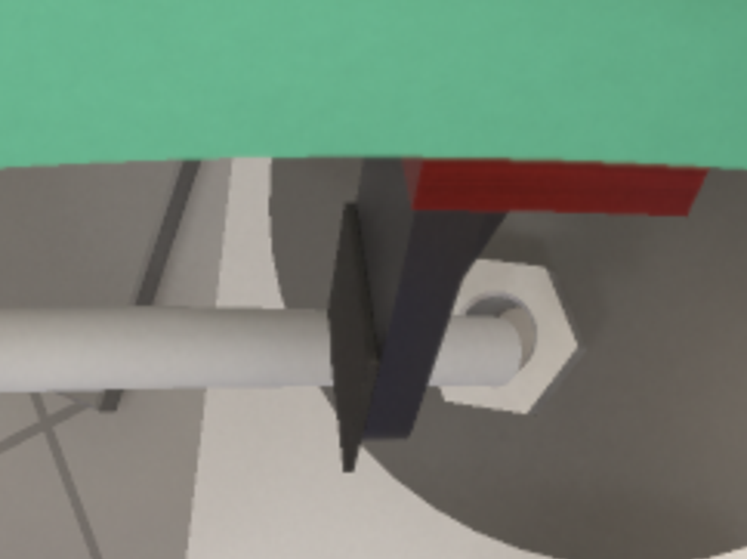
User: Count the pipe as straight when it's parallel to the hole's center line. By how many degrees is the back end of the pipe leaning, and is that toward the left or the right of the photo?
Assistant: 34°, toward the left.
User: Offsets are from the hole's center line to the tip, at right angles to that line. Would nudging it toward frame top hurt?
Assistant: No
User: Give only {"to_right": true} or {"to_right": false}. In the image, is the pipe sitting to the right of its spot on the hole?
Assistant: {"to_right": true}
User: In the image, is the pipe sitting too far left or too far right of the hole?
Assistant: Right
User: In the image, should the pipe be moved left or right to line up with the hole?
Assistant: Left
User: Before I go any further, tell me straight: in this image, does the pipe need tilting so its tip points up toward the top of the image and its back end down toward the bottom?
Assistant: No
